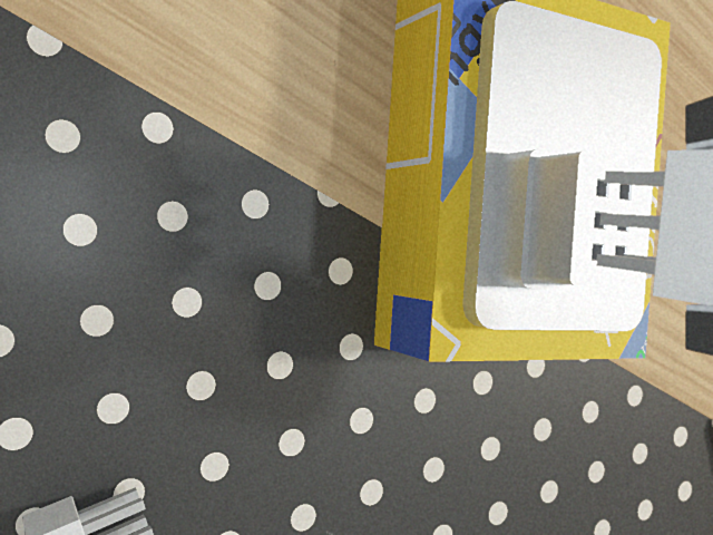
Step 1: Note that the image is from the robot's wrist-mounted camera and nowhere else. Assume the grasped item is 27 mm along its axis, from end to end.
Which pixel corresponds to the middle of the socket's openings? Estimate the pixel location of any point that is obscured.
[612, 221]
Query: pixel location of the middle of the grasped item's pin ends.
[618, 219]
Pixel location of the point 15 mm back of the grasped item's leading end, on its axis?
[688, 224]
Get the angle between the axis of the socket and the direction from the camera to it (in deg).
47 deg
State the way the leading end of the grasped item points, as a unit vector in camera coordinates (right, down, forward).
[-0.53, -0.12, 0.84]
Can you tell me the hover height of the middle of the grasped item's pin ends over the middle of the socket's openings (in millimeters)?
29.2 mm
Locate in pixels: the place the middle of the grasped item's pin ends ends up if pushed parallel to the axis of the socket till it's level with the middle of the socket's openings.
[519, 220]
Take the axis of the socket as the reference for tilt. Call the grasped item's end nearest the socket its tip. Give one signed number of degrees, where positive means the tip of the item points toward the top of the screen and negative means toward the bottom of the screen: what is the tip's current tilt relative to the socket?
4
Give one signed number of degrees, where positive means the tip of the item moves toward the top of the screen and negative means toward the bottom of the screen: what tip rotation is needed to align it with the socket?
-4
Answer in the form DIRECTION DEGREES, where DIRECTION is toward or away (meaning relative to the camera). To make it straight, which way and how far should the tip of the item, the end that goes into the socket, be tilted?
away 4
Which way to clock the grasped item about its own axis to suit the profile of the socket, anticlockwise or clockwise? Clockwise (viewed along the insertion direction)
clockwise
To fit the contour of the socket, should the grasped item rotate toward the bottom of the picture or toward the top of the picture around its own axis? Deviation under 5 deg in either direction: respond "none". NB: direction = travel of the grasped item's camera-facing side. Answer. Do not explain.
none
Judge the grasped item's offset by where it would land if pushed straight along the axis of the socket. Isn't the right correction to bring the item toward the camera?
No
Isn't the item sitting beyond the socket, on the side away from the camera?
No
